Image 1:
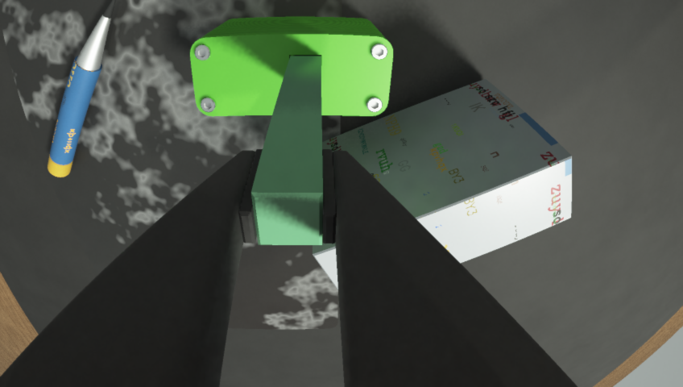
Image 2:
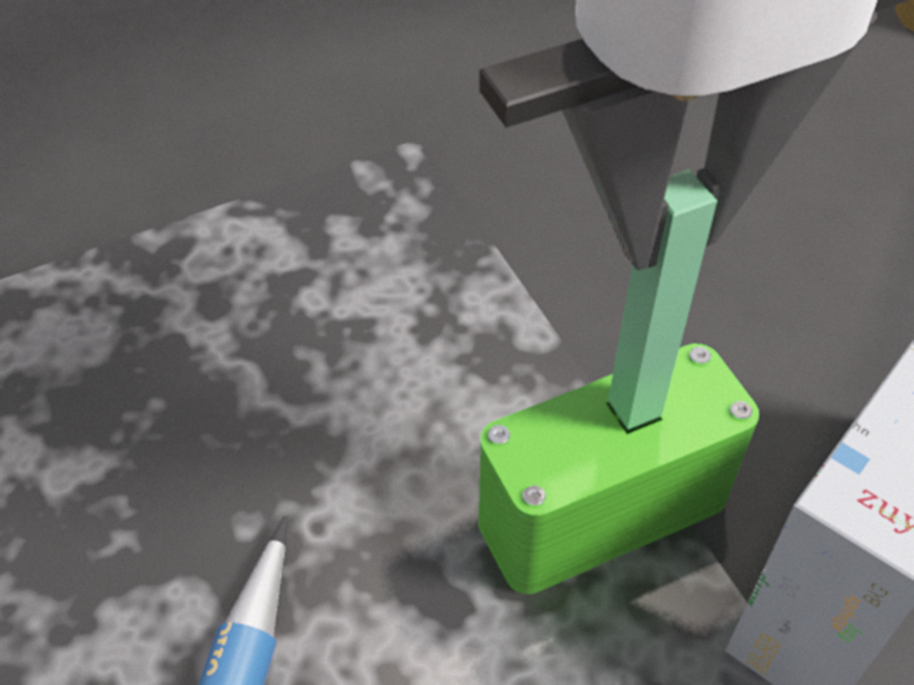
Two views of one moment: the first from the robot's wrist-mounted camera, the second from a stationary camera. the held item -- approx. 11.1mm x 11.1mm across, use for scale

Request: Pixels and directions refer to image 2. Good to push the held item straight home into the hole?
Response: Yes. It's lined up and straight, so push it straight in.
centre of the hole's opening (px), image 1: [305, 70]
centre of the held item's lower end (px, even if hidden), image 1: [305, 70]
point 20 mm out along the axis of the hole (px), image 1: [303, 87]
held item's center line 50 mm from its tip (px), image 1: [298, 127]
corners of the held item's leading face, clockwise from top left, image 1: [292, 56], [319, 57], [319, 82], [292, 82]
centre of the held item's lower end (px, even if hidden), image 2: [634, 408]
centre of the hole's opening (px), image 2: [634, 411]
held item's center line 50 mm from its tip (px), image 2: [659, 293]
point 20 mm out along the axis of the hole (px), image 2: [643, 369]
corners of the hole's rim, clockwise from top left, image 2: [605, 402], [641, 388], [663, 420], [626, 435]
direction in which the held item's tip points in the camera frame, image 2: [0.00, 0.61, 0.79]
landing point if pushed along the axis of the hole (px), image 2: [634, 410]
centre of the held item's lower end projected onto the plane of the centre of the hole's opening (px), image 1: [305, 69]
